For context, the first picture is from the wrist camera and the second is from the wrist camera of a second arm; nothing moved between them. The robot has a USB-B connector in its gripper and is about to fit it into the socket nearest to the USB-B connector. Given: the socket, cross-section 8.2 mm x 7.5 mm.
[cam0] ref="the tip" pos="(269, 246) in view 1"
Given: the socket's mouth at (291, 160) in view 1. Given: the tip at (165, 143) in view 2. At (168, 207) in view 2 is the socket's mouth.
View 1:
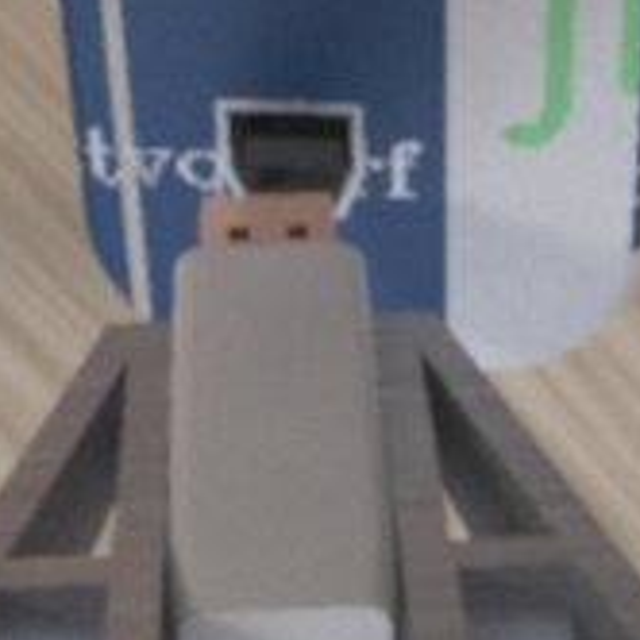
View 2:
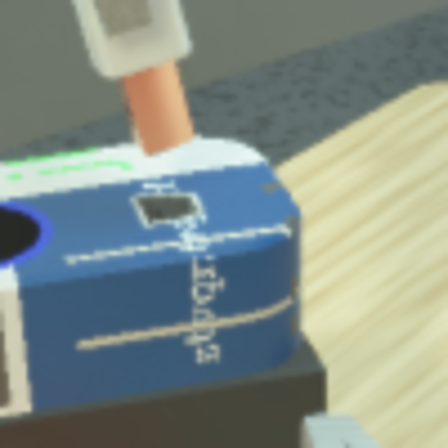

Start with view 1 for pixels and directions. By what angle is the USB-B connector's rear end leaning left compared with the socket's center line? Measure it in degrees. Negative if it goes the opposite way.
-7

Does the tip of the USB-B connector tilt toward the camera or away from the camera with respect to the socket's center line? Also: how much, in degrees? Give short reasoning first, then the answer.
If it were straight, the USB-B connector would be seen about 37° from end-on
It's seen about 26° from end-on
Its rear end leans 37 - 26 = 11° toward the camera, so its tip points away from the camera
=> away, 11 deg

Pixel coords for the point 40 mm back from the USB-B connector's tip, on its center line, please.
(284, 612)

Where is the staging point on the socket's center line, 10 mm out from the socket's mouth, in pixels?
(270, 249)

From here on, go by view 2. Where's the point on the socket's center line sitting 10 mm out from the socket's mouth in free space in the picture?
(165, 141)

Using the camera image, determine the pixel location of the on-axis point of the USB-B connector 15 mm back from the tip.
(136, 39)

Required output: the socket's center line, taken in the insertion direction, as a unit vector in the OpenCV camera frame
[0.06, 0.81, 0.59]

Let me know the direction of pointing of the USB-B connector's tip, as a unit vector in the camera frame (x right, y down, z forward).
[0.26, 0.85, 0.46]

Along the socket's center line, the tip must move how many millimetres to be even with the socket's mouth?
9.7 mm

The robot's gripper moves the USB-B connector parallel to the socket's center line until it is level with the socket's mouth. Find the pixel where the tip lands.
(168, 207)

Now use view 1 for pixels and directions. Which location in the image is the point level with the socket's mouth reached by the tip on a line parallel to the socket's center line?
(289, 159)
